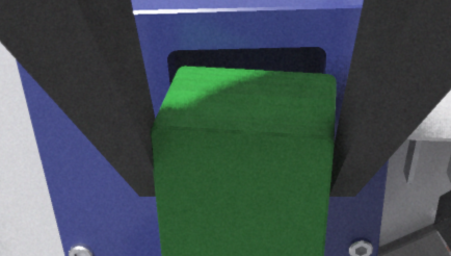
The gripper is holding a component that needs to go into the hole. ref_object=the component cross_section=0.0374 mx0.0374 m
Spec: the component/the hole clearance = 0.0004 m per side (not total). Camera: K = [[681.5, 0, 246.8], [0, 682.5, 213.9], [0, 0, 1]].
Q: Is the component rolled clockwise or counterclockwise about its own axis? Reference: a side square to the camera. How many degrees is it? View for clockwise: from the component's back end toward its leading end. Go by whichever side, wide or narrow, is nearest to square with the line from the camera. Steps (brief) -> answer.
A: Across its leading end, its midline runs from (183, 134) to (328, 143)
Square to the camera, that would run from (183, 123) to (326, 154)
So it's rolled about 10° counterclockwise
So: counterclockwise, 10 deg
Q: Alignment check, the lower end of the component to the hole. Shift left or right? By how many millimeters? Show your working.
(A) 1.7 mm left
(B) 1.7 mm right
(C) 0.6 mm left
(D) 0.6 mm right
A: Leading end at (255, 138), hole at (248, 119)
Gap along the axis ≈ 6.8 mm
Pushed straight in, it lands at (255, 124)
Its miss has a component of 6.6 px right
Scale that way ≈ 3.92 px/mm
Offset = 6.6 / 3.92 = 1.7 mm
So: A
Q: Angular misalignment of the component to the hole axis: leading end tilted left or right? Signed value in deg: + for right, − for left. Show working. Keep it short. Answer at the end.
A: Leading end at (255, 138)
20 mm back along its center line: (245, 184)
If it were straight, that would be at (256, 185)
The difference has a component of 10.7 px left
At about 4.45 px/mm, that's 10.7 / 4.45 = 2.4 mm
Its back end leans asin(2.4 / 20) = 7° that way, so its leading end points right
So: 7
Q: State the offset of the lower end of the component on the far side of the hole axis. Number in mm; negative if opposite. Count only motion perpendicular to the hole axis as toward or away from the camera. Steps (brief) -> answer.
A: Leading end at (255, 138), hole at (248, 119)
Gap along the axis ≈ 6.8 mm
Pushed straight in, it lands at (255, 124)
Its miss has a component of 5.8 px to the far side
Scale that way ≈ 3.44 px/mm
Offset = 5.8 / 3.44 = 1.7 mm
So: 1.7
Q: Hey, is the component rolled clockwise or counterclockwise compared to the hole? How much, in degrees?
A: clockwise, 2 deg
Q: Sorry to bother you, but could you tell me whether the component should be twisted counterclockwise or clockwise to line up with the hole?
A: Counterclockwise
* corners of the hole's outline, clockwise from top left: (166, 50), (326, 46), (320, 179), (180, 182)
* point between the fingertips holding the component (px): (247, 188)
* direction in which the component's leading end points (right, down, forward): [0.12, -0.60, 0.79]
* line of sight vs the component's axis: 32 deg
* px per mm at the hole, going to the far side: 3.5
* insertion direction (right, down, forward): [0.00, -0.61, 0.79]
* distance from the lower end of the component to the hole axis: 2.4 mm
